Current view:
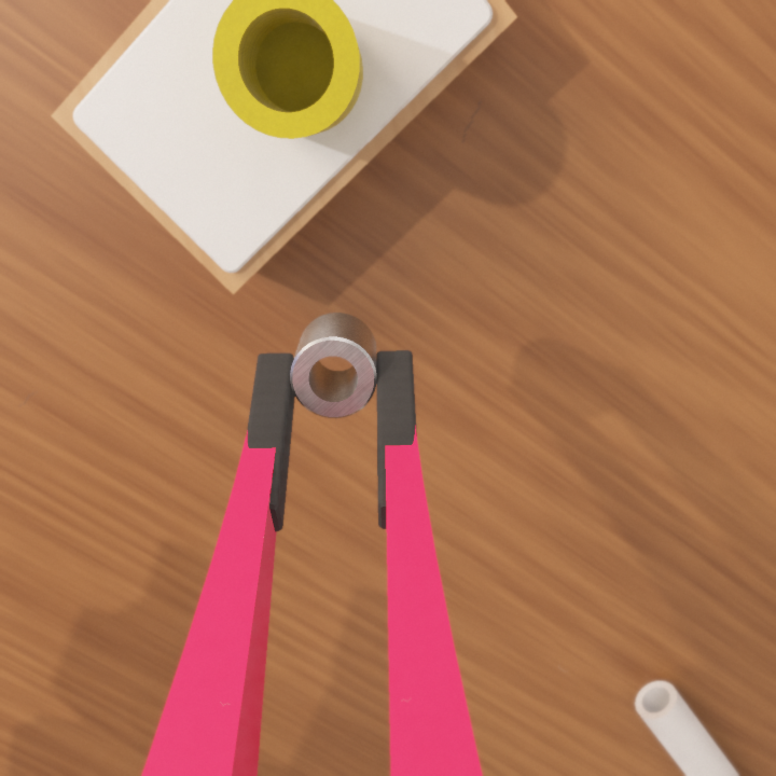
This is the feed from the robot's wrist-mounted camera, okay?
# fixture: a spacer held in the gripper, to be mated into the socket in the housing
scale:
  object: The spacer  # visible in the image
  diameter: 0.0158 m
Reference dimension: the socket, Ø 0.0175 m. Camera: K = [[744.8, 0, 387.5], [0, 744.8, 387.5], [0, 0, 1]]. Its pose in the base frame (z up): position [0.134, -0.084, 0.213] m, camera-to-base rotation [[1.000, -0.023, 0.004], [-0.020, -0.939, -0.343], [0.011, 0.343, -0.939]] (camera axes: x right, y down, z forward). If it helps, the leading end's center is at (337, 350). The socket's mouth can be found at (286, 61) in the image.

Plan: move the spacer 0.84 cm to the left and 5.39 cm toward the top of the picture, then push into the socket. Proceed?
Yes. It's already straight, so go ahead.

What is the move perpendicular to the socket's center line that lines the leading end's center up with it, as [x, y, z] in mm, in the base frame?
[-7.3, 54.0, 0.0]

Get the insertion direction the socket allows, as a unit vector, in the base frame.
[0.00, 0.00, -1.00]

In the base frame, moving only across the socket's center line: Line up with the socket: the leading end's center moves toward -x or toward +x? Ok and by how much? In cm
-x, 0.73 cm
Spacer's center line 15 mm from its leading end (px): (334, 375)
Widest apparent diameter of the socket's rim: 105 px
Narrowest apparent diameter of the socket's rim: 95 px
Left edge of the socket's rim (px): (238, 61)

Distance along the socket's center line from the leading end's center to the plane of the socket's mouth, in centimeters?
Unclear when looking along the axis: probably 0.00 to 1.10 cm. A side view would help.
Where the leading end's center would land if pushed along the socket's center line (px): (338, 345)
